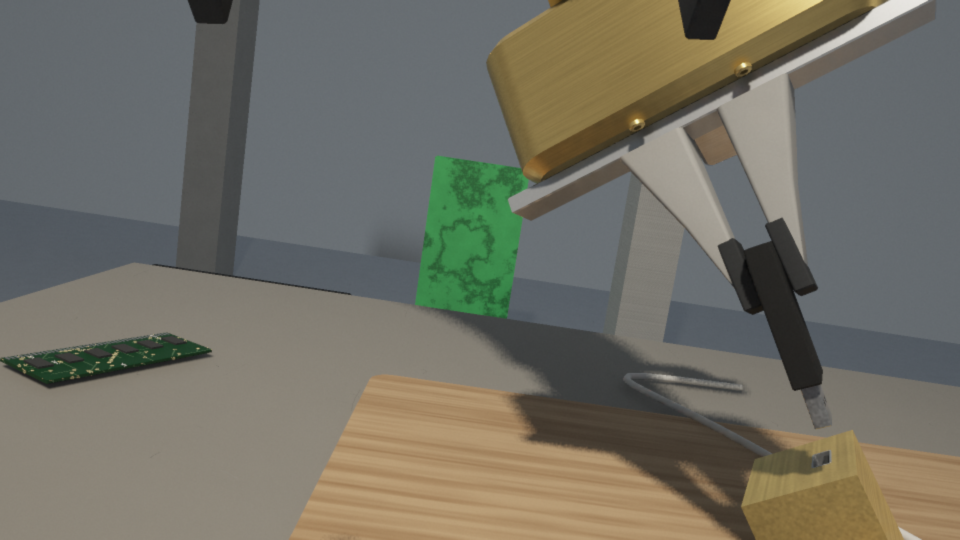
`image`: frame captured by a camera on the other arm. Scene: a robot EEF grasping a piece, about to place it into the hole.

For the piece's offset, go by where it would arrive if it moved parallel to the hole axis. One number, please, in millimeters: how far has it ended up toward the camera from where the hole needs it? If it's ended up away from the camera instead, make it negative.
+16.3 mm
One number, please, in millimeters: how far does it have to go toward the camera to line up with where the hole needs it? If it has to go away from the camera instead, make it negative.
-16.3 mm
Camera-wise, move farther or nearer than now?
Farther
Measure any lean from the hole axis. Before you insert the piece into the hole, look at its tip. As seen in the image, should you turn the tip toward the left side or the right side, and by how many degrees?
The right side, 5 degrees
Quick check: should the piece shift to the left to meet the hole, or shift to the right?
It should shift to the left.
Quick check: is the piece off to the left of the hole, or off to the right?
It's off to the right.
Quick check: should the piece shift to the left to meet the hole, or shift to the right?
It should shift to the left.
